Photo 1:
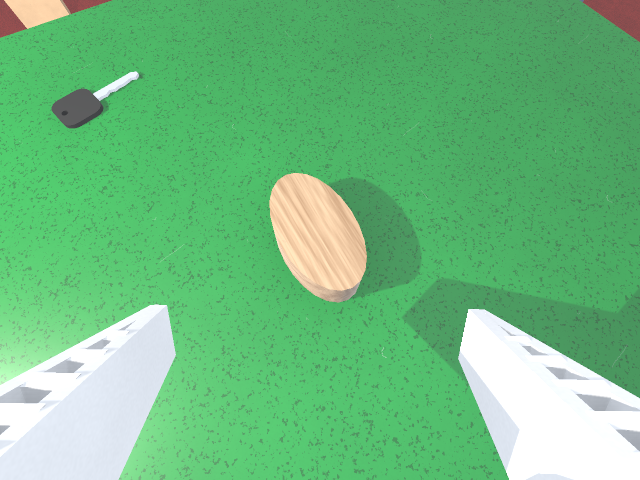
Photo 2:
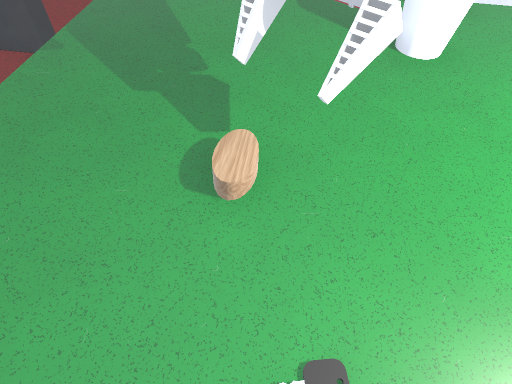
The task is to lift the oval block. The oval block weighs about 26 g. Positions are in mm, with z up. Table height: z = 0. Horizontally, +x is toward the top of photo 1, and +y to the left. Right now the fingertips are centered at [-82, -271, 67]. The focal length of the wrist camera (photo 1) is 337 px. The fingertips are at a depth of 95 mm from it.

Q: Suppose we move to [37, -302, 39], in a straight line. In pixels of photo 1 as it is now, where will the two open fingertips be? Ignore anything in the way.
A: [298, 93] and [463, 96]

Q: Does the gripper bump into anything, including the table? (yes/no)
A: no
